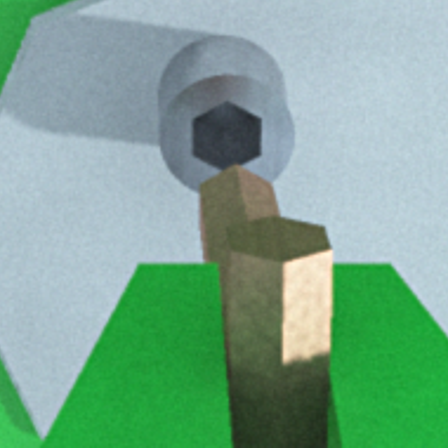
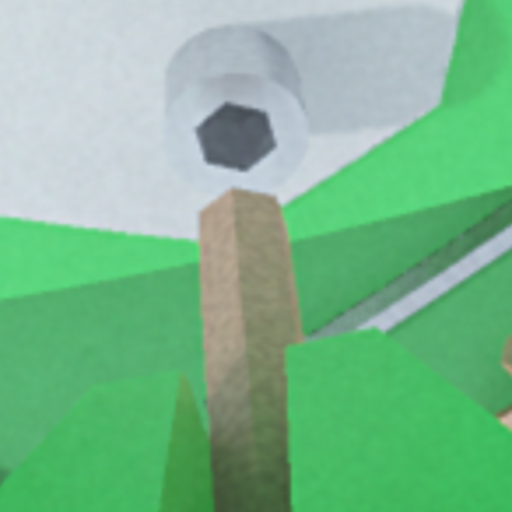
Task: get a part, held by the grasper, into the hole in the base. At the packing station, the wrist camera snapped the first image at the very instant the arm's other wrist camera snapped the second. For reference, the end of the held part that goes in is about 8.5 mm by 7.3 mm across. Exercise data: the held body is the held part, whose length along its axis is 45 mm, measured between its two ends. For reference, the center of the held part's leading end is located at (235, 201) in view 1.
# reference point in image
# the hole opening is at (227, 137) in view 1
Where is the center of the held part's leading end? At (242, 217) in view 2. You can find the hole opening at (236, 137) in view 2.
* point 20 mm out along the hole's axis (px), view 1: (237, 228)
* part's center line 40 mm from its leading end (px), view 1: (274, 410)
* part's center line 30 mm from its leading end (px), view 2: (268, 474)
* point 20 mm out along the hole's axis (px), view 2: (246, 252)
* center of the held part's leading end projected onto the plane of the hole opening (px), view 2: (235, 137)
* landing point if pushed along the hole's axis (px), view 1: (227, 137)
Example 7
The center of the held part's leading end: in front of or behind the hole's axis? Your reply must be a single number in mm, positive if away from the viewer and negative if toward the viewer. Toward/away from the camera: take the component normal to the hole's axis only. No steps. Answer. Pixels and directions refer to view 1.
0.1
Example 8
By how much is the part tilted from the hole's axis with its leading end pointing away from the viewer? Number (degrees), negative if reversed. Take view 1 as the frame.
5
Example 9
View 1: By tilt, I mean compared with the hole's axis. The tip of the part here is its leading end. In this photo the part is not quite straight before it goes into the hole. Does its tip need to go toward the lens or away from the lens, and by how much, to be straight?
Toward the lens, 5°
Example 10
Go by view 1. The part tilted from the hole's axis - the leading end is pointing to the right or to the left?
left
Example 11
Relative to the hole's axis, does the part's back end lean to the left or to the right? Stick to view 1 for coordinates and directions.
right
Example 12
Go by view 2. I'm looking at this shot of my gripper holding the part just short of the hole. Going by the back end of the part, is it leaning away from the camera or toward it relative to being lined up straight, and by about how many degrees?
Away from the camera, 5°
